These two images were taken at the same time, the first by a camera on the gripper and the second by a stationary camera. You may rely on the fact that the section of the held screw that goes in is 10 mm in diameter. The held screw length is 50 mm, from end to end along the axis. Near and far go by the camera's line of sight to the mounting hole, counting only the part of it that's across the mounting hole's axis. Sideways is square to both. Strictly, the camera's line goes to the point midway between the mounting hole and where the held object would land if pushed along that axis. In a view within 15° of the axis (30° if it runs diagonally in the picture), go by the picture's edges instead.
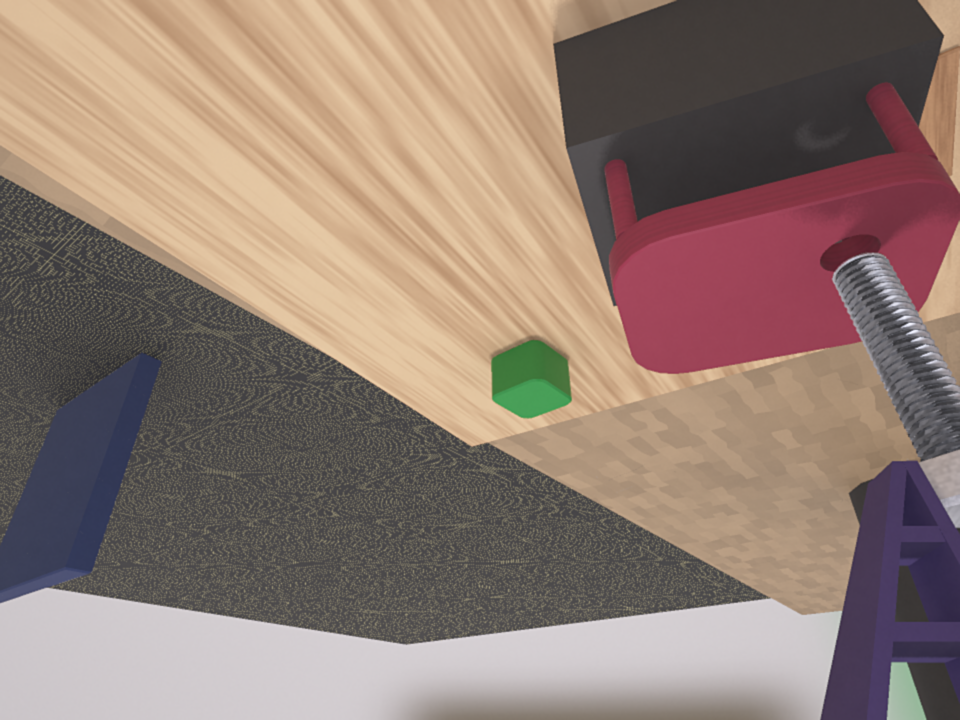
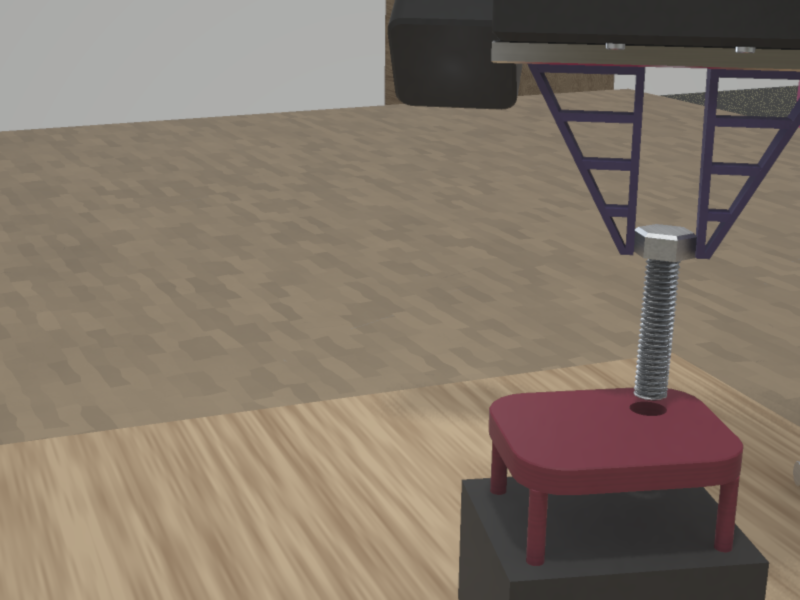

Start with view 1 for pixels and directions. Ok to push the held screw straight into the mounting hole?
No. Tilt the held screw's back end 2° left, pivoting on its leading end. Then slide it straight in.
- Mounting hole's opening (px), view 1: (849,253)
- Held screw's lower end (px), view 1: (858,268)
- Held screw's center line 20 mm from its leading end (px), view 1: (901,350)
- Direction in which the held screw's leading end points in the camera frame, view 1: [-0.02, -0.82, 0.58]
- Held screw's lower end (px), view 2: (650,395)
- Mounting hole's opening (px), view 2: (648,408)
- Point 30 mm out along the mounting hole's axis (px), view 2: (655,312)
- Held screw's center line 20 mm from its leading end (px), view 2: (656,330)
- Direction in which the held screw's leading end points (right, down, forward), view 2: [-0.04, 0.96, 0.27]
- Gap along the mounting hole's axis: 4 mm
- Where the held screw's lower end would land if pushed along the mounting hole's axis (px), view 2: (649,408)
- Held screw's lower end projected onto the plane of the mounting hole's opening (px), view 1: (851,253)
